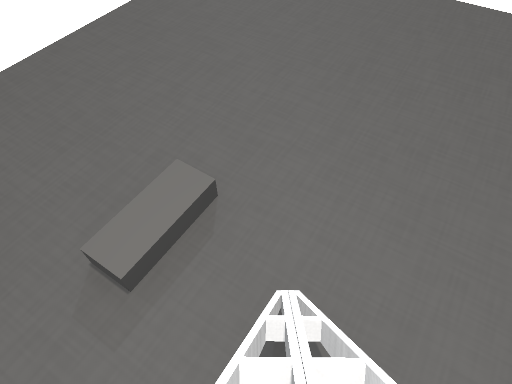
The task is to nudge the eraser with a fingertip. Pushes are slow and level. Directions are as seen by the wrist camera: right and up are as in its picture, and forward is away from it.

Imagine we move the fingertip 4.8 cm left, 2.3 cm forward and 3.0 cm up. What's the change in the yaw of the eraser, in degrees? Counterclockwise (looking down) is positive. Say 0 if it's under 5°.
19

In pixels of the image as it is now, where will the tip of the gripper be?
(163, 203)

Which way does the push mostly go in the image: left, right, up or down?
left
